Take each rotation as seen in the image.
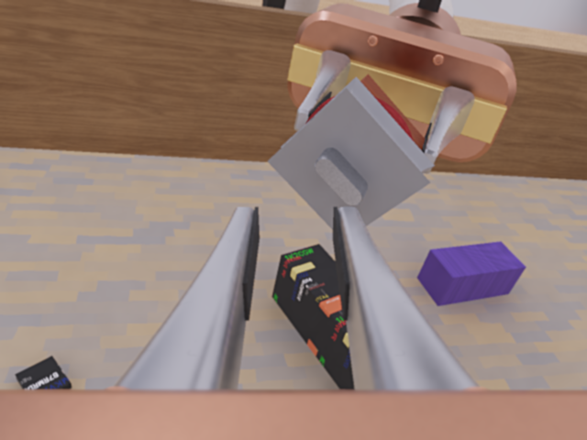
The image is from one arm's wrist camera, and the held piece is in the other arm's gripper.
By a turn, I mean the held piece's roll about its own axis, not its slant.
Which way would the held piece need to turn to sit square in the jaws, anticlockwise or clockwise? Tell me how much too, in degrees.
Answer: anticlockwise, 31.7°
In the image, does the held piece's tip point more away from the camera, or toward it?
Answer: toward
